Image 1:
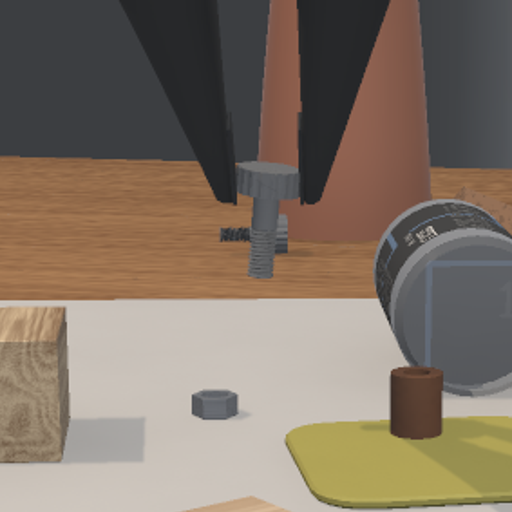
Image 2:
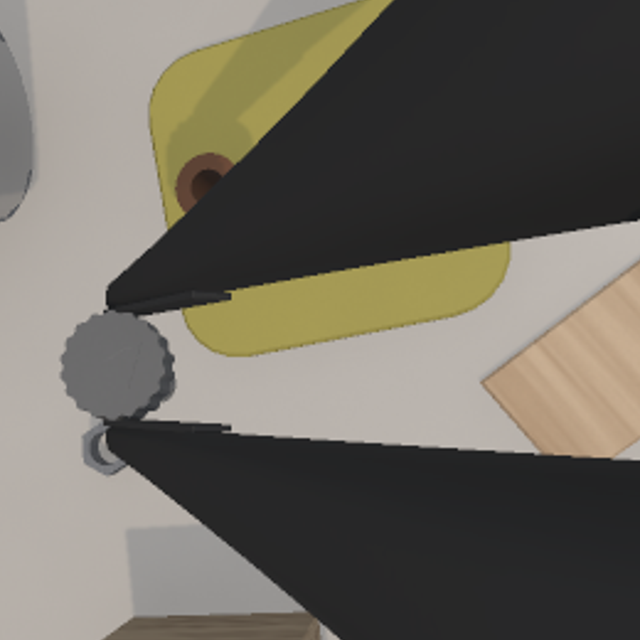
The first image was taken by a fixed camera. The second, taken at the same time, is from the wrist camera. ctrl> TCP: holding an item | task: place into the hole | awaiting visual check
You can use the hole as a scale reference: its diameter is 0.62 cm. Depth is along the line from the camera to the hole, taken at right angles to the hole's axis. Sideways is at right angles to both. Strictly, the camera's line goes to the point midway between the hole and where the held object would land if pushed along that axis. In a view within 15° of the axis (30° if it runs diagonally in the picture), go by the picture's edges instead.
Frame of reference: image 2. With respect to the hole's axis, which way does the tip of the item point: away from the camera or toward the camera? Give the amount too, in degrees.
0°

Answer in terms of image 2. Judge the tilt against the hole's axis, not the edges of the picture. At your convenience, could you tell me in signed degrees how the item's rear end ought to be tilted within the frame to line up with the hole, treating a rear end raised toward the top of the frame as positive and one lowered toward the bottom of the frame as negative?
-6°

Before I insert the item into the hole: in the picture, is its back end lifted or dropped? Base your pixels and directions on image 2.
Lifted

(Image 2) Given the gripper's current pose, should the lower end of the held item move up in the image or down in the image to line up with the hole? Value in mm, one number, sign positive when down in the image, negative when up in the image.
-33

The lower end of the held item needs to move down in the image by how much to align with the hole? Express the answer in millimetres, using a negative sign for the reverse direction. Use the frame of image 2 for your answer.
-33
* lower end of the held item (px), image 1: (259,275)
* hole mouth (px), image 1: (416,372)
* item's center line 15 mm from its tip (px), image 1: (265,210)
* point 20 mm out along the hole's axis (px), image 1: (418,285)
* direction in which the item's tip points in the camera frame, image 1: [-0.11, 0.94, 0.31]
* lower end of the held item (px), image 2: (158,384)
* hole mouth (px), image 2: (207,186)
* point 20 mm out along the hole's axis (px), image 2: (175,158)
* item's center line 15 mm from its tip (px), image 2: (131,373)
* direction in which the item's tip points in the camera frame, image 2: [0.26, 0.10, 0.96]
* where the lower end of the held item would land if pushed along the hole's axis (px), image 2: (194,386)
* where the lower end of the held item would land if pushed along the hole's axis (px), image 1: (260,368)

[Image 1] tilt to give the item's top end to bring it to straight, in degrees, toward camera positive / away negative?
-3°

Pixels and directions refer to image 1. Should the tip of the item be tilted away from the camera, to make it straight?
No
